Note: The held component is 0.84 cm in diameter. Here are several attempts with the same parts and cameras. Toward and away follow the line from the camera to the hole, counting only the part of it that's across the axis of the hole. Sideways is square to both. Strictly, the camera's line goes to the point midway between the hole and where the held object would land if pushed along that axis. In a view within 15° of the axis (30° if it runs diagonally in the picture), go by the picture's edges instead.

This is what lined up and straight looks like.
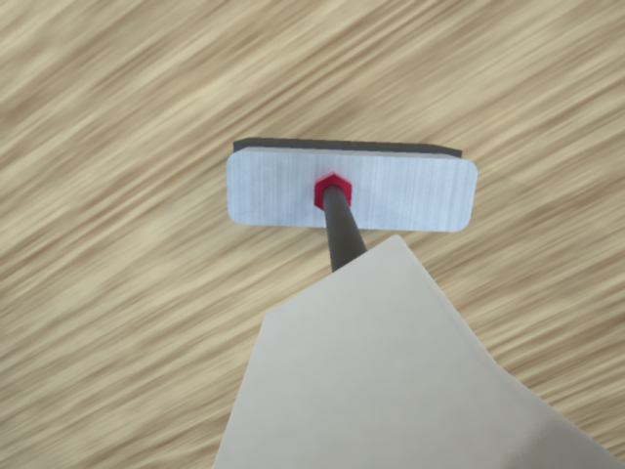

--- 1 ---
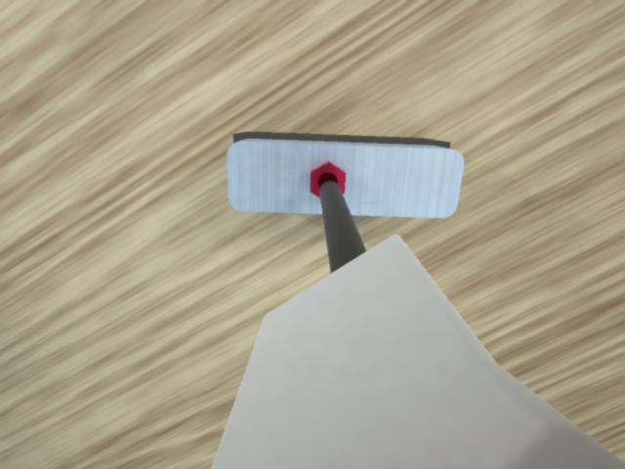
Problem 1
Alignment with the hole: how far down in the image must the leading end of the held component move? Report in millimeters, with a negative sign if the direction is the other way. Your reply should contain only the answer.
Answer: -2
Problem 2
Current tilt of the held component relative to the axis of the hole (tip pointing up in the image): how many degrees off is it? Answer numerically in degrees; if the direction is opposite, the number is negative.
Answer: 1
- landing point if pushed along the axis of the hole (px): (328,187)
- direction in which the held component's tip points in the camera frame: [-0.01, -0.31, 0.95]

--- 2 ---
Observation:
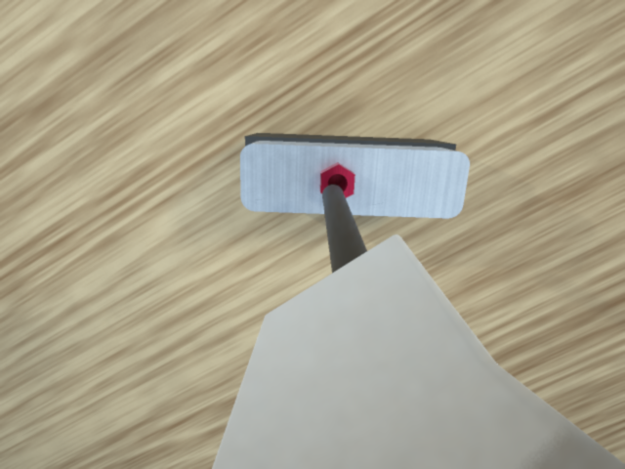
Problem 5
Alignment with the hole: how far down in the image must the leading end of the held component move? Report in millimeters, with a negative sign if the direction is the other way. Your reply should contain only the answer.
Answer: -2
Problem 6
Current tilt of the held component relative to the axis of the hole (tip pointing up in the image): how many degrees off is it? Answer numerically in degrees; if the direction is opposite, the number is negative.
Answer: 0
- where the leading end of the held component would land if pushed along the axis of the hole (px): (330,187)
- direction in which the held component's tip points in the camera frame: [0.00, -0.30, 0.95]

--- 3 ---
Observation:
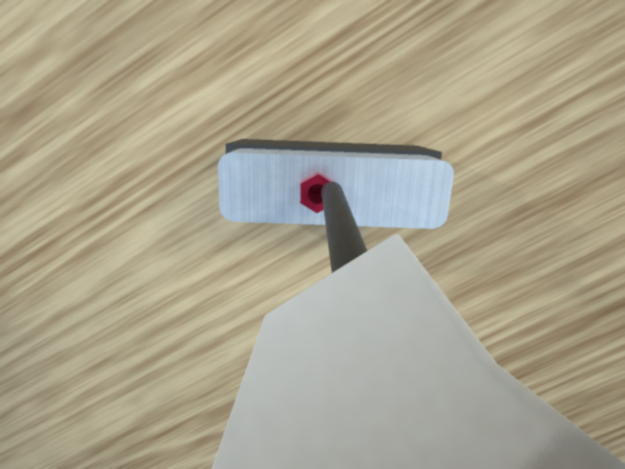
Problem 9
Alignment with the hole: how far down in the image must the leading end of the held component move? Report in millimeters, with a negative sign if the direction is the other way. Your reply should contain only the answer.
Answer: 3
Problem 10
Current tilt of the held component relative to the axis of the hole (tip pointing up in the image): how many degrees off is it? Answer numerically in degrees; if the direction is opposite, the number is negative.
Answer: 1
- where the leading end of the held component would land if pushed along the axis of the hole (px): (330,187)
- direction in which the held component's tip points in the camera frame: [0.00, -0.31, 0.95]

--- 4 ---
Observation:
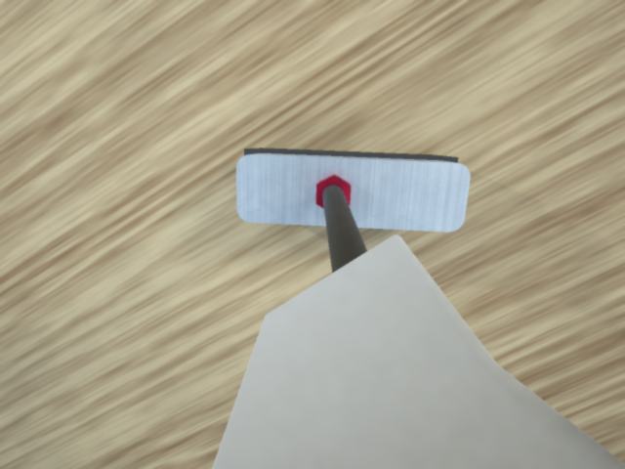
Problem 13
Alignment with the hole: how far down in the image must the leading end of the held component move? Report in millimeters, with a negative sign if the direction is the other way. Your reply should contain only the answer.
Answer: 1
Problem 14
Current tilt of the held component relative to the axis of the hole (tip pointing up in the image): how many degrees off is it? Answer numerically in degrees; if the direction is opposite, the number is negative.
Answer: 4
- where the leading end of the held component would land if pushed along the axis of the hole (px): (332,191)
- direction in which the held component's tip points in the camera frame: [0.00, -0.30, 0.95]

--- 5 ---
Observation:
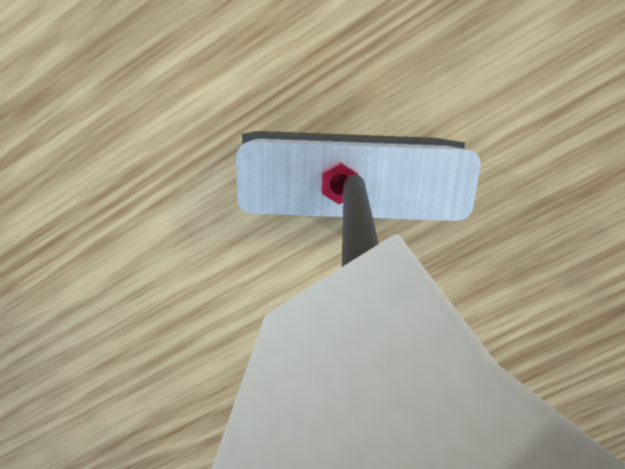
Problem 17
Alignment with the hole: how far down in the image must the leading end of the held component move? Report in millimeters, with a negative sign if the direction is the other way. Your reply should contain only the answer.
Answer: 1
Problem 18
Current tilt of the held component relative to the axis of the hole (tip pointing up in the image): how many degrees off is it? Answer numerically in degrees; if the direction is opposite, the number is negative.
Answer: 3
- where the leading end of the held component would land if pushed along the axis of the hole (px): (352,182)
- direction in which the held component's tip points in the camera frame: [0.08, -0.34, 0.94]

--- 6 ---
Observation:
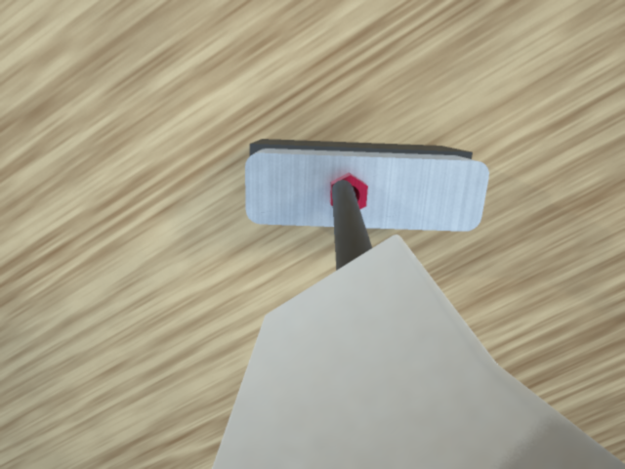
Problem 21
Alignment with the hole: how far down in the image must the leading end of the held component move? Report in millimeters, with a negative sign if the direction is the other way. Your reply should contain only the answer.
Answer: 3
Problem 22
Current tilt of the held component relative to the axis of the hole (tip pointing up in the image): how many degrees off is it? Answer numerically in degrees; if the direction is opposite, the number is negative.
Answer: 1
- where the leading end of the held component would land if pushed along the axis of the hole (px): (341,188)
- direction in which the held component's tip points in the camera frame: [0.04, -0.32, 0.95]

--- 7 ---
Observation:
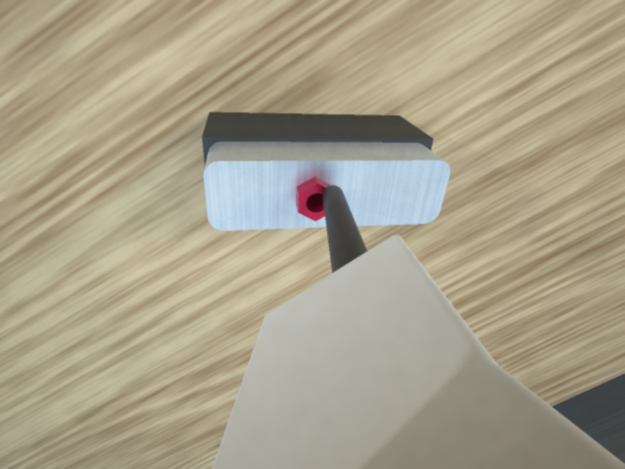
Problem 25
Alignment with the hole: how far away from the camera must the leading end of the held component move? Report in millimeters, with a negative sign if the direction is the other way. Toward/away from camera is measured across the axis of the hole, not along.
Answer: 1
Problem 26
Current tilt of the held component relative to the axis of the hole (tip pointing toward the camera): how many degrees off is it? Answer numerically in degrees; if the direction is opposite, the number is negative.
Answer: -17
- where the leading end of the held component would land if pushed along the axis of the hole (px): (332,194)
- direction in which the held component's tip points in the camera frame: [0.00, -0.30, 0.95]
